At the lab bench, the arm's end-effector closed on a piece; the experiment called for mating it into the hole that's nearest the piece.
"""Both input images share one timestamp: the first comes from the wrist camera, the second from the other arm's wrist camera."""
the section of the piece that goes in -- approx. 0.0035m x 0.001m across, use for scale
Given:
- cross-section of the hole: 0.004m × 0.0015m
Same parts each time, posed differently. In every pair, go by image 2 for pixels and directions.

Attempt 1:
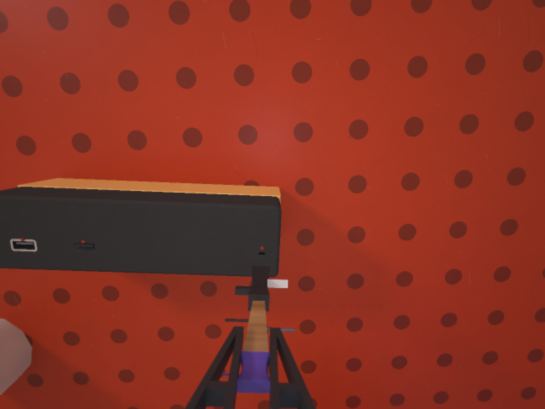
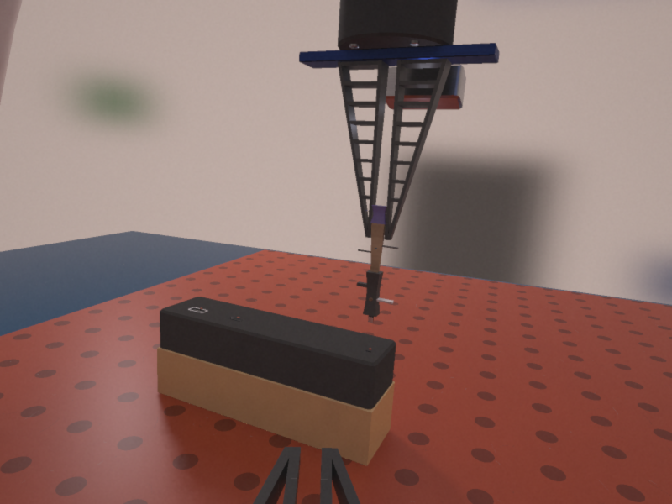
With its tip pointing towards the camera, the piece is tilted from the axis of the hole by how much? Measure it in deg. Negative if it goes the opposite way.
0

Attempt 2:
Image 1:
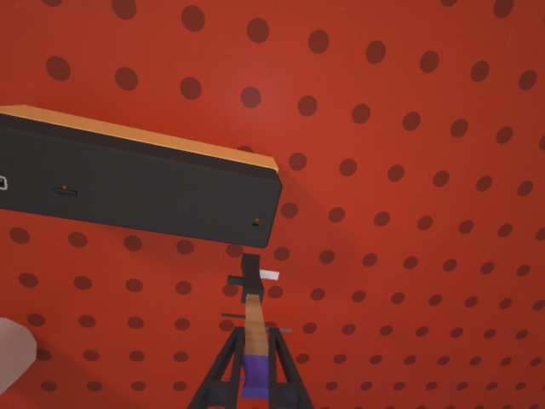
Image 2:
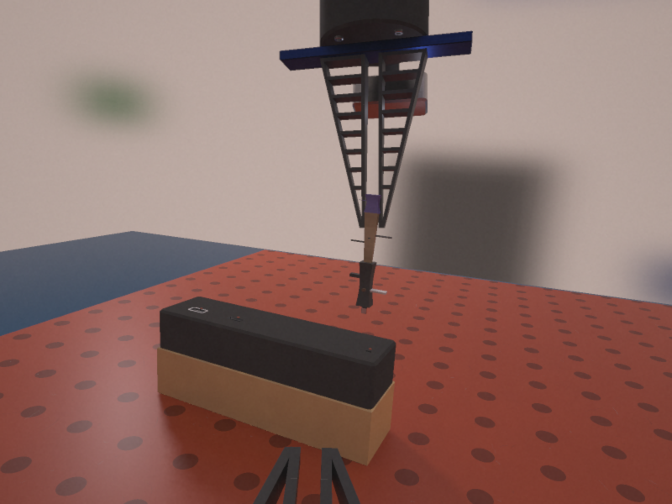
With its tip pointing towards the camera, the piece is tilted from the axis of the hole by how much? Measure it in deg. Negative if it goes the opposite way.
0

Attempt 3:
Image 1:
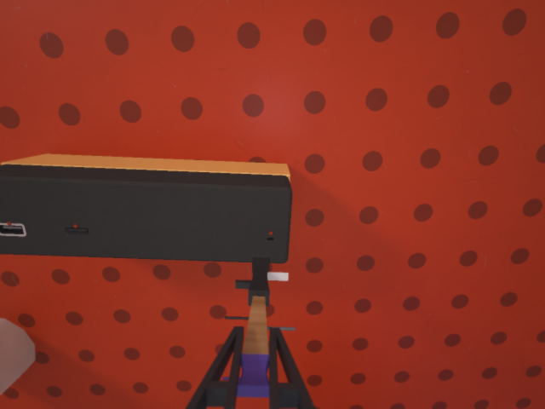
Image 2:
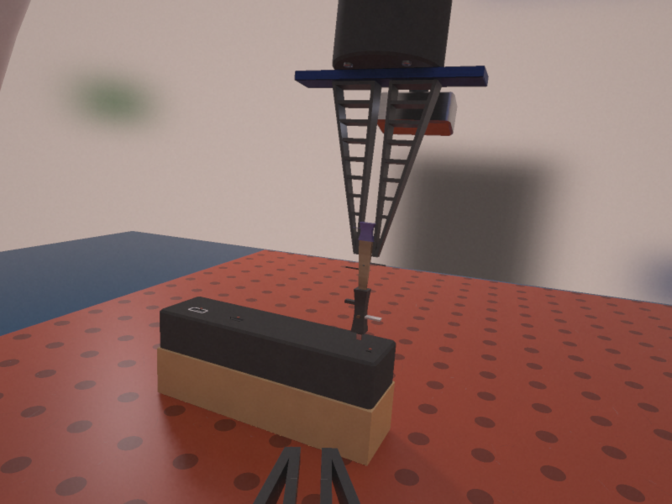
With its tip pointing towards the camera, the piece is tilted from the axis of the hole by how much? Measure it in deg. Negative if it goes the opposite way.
0

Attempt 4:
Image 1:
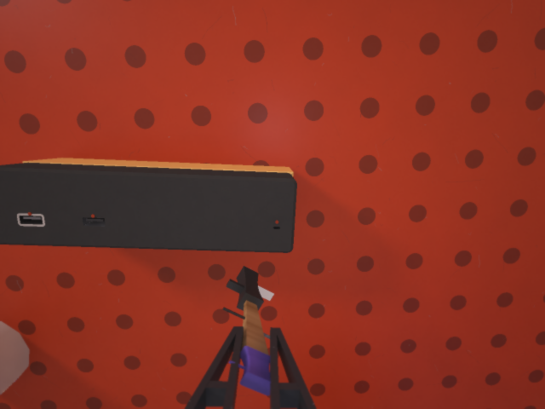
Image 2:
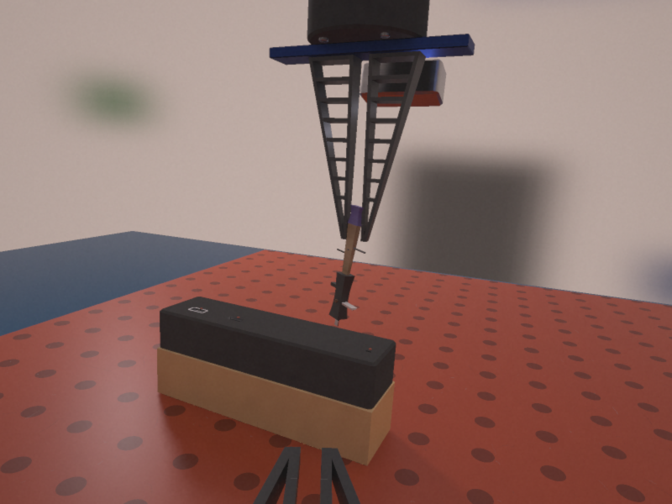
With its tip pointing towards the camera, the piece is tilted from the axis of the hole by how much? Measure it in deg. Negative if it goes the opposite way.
0
